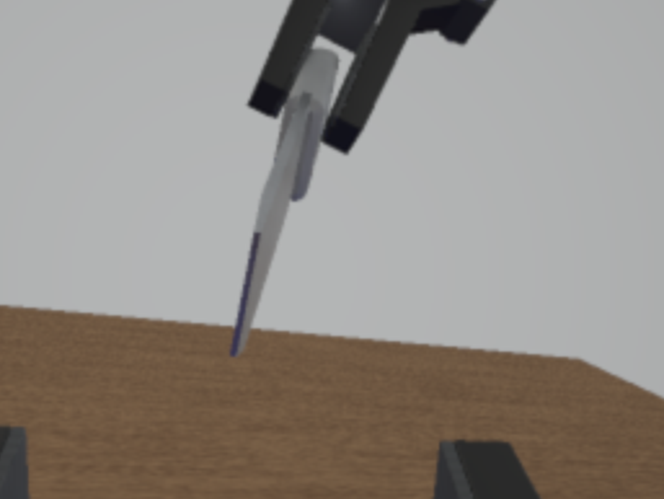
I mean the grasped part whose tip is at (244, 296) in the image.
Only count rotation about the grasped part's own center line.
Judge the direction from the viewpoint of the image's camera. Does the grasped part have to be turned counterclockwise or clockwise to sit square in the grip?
Clockwise
